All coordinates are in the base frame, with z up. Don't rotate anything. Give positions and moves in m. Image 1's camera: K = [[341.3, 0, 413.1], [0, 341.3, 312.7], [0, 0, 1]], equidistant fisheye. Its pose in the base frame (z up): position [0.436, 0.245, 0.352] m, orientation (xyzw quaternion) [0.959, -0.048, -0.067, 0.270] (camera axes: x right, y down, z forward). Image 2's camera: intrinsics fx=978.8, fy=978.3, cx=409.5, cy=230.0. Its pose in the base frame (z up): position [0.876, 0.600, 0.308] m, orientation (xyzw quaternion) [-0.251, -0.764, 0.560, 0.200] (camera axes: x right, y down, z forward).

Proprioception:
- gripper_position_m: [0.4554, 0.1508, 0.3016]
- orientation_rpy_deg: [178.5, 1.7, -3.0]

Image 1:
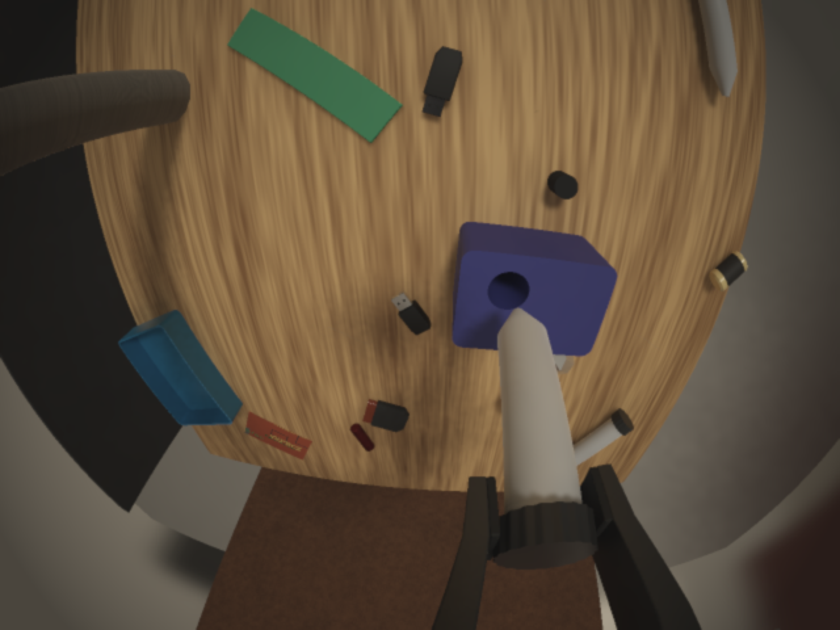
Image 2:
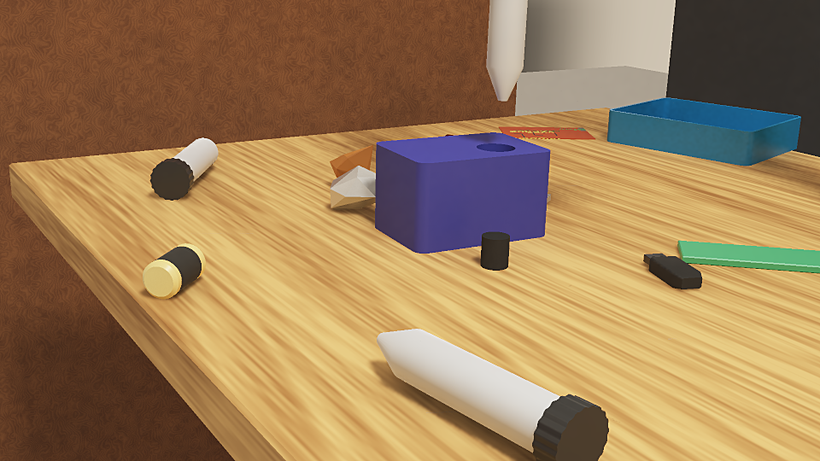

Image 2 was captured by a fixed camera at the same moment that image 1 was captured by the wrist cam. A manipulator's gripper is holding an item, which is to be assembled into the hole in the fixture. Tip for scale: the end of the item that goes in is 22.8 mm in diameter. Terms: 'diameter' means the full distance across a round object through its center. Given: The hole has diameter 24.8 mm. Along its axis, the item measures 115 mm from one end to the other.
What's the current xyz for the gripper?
[0.4554, 0.1508, 0.3016]
